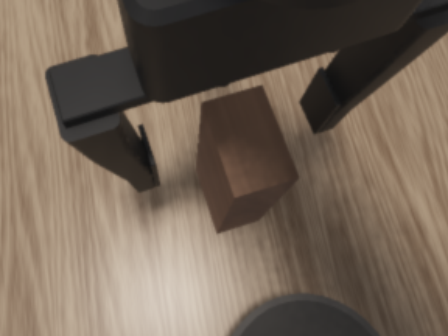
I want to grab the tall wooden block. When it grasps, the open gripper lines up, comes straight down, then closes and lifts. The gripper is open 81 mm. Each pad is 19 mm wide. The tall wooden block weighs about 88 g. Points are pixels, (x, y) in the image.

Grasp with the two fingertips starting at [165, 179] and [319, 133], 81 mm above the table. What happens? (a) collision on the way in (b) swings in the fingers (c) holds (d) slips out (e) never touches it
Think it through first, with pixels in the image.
Way in: clear.
The fingers overlap it by 37 mm from their tips.
Width at the pads: 28 mm
Once gripped, the pads press on it head-on.
Weight: about 88 g
Center of mass: [235, 172], 2 mm horizontally from the middle of where it's gripped
The pads can hold that.
Answer: c
